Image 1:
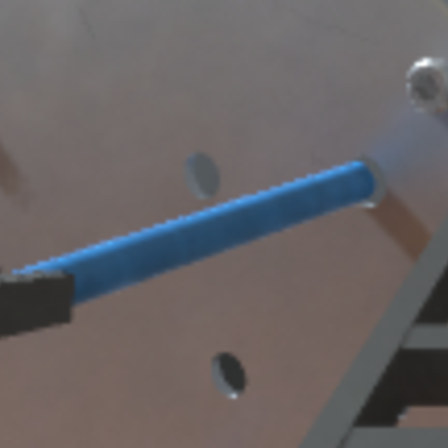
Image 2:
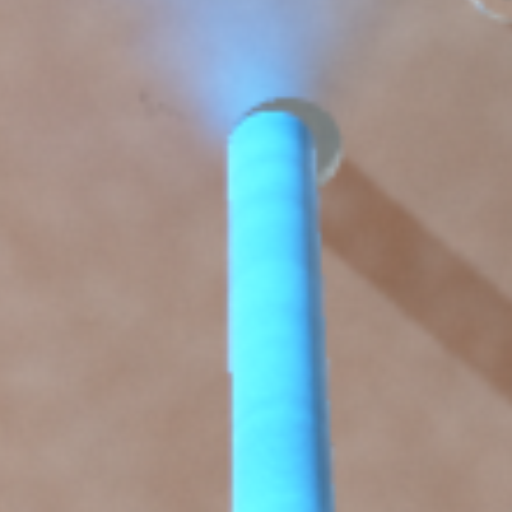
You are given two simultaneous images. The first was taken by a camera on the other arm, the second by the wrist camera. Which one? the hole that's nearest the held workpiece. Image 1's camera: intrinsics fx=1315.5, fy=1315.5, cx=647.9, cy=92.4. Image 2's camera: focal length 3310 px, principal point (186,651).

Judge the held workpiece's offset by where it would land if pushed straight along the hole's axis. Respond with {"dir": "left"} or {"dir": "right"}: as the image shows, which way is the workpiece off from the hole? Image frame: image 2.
{"dir": "left"}

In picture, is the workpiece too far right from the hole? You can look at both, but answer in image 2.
No
